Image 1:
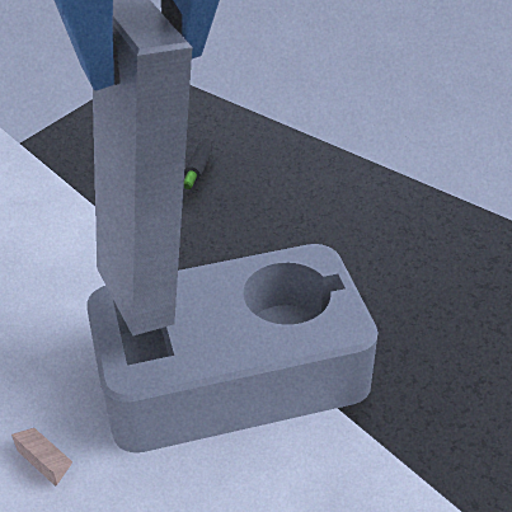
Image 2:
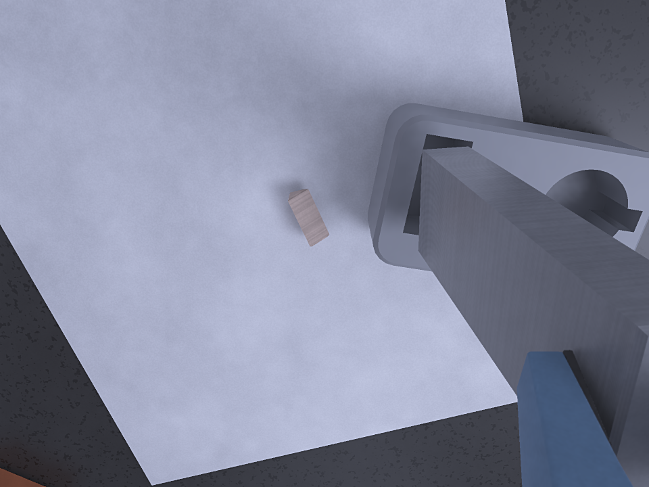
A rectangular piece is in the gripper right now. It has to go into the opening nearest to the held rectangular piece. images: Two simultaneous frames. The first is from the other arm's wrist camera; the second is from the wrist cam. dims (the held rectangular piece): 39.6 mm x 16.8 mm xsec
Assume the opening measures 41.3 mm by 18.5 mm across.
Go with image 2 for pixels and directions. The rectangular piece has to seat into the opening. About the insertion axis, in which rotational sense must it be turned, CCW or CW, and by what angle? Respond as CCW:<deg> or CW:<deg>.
CW:12
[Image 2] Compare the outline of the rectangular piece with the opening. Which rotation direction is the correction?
Clockwise
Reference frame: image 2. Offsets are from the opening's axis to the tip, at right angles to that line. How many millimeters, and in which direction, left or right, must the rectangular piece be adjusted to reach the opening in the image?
1.2 mm, right
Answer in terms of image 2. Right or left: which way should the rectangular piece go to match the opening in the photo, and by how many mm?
Right, 1.2 mm
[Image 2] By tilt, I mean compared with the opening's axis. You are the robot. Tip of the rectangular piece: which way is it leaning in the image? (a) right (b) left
b
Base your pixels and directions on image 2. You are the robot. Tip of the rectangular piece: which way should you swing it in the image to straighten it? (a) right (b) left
a
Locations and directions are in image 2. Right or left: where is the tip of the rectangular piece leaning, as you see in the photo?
left
